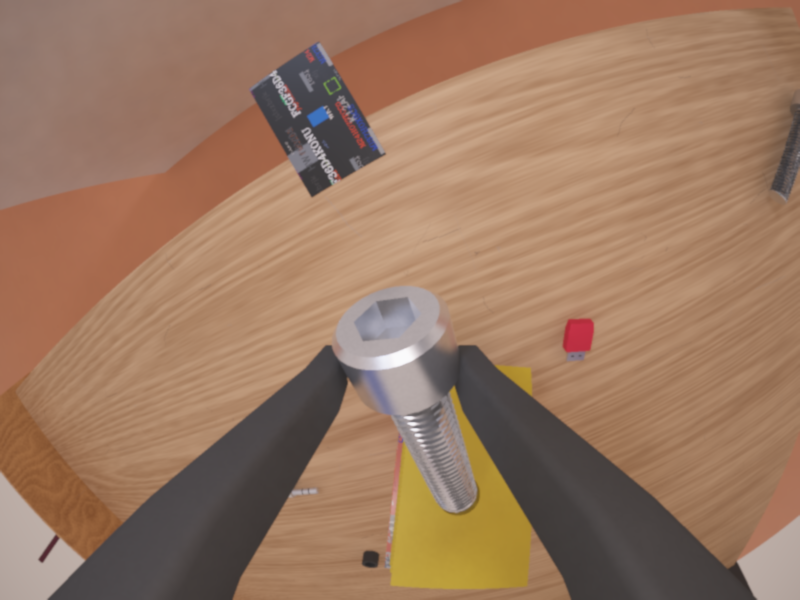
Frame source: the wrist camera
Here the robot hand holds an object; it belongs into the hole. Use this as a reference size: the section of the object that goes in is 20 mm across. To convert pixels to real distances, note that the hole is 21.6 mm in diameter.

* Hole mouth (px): (458, 494)
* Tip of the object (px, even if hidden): (456, 494)
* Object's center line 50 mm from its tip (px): (435, 442)
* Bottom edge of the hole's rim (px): (459, 515)
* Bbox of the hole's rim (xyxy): [436, 472, 480, 515]
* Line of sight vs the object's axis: 24.3°
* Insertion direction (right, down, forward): [-0.03, 0.53, 0.85]
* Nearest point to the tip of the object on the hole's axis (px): (460, 493)
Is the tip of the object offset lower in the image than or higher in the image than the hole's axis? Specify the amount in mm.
0 mm
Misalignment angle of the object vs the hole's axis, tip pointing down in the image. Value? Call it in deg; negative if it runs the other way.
21.7
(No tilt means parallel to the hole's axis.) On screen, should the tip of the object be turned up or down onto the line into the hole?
up
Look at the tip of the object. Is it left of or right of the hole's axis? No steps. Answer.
Left
